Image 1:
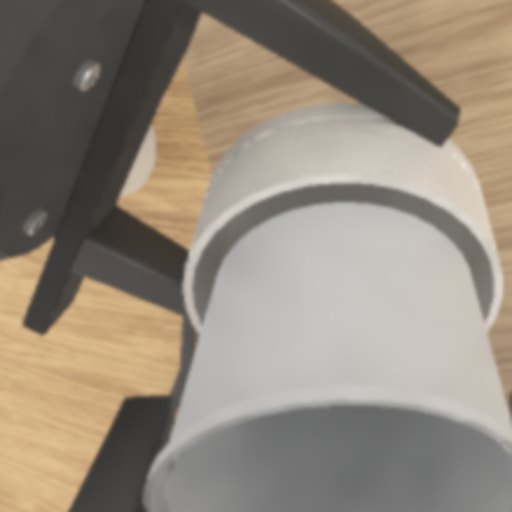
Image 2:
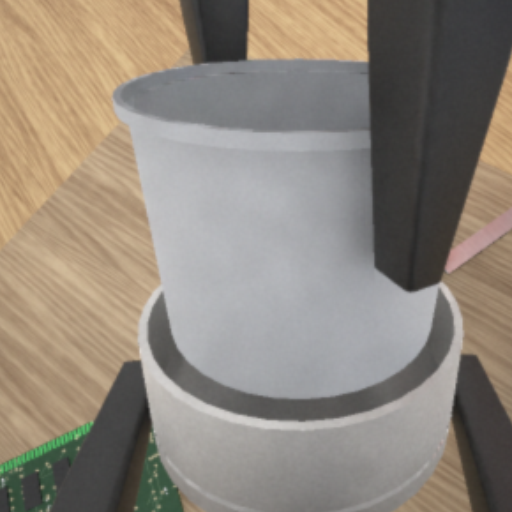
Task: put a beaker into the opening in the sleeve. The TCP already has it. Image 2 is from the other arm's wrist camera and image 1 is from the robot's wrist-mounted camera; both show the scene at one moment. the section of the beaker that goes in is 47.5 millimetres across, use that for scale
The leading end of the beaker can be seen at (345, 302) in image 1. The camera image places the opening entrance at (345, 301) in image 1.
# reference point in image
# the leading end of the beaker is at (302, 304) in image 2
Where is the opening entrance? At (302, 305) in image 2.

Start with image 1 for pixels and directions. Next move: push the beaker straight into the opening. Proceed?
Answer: Yes. It's lined up and straight, so guide it straight in.
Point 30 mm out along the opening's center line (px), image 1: (345, 447)
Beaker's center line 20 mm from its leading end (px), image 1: (345, 392)
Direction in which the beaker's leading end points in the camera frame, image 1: [-0.05, -0.62, 0.78]
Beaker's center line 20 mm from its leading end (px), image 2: (301, 206)
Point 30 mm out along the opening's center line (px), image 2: (301, 151)
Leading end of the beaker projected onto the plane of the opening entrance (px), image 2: (302, 305)
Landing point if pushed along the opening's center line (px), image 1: (345, 301)
